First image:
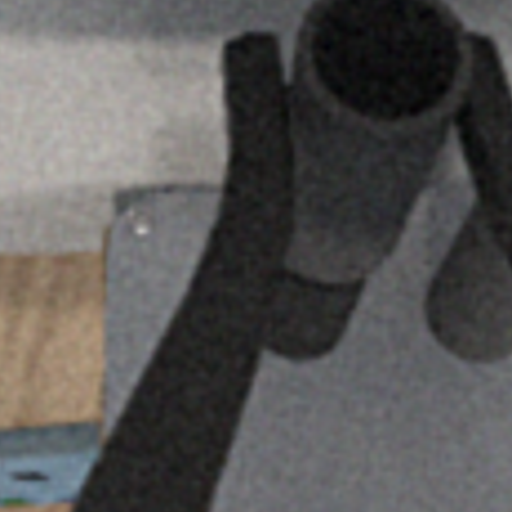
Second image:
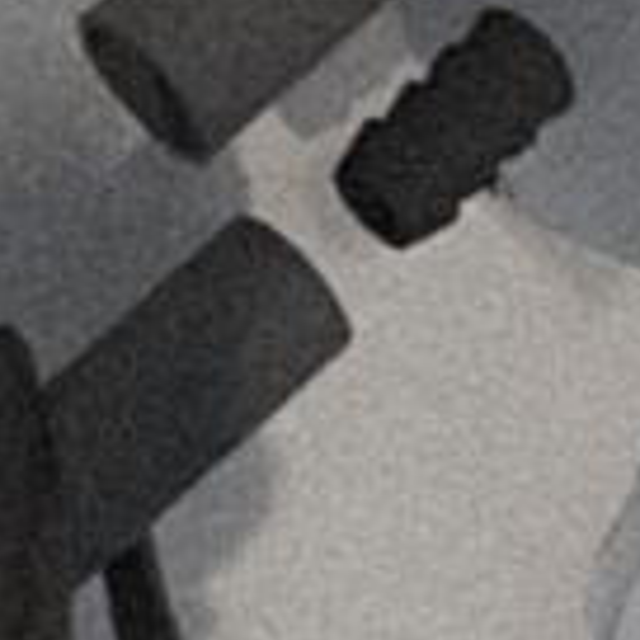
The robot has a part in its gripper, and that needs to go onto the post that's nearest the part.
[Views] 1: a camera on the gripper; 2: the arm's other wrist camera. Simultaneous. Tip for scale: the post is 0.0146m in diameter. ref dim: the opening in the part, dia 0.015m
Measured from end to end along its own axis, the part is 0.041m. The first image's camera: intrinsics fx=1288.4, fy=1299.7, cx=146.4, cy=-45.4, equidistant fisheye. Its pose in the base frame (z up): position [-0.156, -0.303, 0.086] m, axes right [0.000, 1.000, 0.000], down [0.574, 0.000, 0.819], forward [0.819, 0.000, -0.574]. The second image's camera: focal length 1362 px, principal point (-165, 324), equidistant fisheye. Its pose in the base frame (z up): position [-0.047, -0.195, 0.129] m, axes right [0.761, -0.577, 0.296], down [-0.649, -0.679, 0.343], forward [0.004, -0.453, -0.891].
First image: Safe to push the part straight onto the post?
Yes. It's lined up and straight, so push it straight on.
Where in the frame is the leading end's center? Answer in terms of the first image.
(332, 217)
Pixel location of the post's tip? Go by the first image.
(320, 252)
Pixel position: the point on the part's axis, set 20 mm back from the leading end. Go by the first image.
(355, 146)
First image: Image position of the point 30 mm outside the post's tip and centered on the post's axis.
(352, 152)
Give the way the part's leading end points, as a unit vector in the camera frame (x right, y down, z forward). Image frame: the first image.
[0.00, 0.57, 0.82]
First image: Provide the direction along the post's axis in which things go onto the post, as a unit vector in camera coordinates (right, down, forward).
[0.00, 0.57, 0.82]
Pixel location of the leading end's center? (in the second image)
(293, 279)
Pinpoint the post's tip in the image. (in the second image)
(370, 209)
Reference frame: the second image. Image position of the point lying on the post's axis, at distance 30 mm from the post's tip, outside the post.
(162, 399)
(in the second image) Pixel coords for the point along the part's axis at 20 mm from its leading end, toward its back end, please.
(150, 408)
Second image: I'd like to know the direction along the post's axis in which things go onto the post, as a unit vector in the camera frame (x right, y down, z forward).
[0.76, -0.65, 0.00]
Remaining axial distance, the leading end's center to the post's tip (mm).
11.5 mm
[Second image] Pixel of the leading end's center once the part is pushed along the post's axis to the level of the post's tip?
(370, 208)
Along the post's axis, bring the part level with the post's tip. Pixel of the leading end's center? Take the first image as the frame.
(321, 251)
